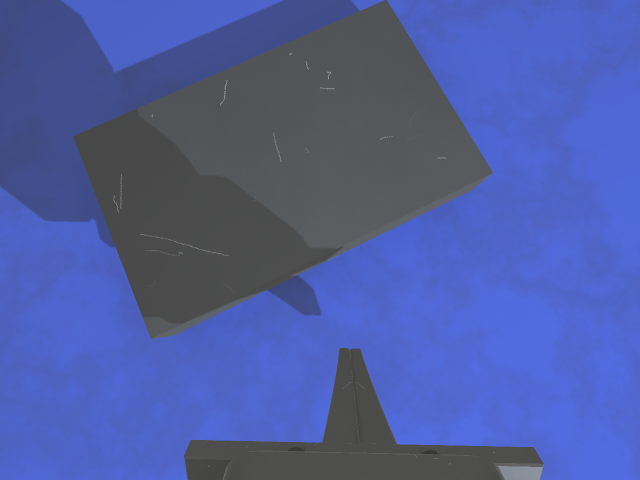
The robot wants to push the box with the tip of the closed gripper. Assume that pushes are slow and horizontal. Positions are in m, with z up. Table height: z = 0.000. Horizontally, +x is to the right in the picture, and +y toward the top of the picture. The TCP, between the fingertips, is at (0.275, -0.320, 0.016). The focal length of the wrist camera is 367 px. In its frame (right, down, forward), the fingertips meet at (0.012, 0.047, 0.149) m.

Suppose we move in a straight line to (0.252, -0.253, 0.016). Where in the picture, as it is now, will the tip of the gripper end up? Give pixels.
(295, 196)

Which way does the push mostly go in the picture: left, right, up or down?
up

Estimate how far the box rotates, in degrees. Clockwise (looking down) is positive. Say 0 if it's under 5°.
0
